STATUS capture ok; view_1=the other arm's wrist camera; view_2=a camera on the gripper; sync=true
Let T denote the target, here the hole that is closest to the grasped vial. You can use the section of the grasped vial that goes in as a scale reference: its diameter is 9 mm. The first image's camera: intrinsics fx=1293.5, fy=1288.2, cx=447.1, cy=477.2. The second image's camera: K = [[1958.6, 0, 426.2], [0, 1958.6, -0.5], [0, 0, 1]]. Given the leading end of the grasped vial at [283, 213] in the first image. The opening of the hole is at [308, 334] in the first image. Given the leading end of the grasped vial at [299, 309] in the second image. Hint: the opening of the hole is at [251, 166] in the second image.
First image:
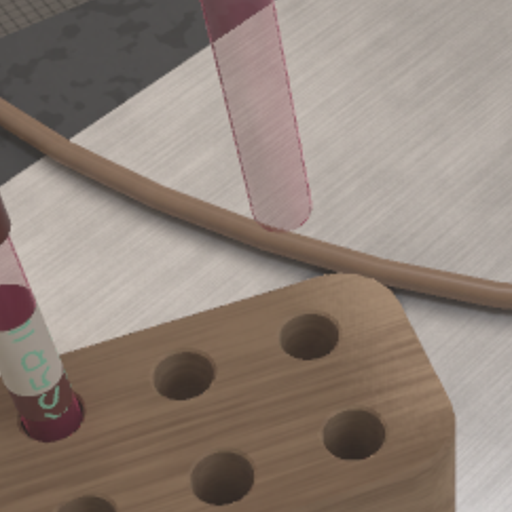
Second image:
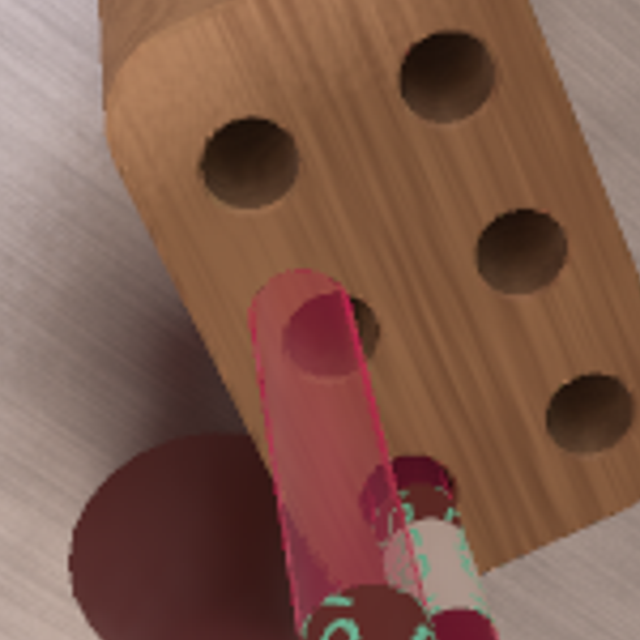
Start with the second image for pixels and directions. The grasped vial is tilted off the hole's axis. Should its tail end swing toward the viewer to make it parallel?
Yes
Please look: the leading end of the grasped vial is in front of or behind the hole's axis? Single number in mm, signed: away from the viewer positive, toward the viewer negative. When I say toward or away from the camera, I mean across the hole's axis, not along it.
1
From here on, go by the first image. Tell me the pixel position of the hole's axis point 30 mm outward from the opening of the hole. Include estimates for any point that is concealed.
[290, 207]
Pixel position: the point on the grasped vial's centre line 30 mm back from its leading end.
[247, 45]
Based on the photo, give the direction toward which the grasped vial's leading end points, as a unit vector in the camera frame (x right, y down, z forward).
[0.05, 0.55, 0.83]
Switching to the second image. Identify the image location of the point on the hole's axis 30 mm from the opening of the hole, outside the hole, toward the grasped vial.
[281, 299]
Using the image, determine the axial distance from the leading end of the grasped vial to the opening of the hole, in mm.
30 mm
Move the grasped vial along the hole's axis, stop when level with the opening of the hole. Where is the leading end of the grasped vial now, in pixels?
[266, 174]
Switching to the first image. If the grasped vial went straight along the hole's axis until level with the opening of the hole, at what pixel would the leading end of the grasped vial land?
[302, 341]
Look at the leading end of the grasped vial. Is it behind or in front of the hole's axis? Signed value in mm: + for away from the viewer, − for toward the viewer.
-1
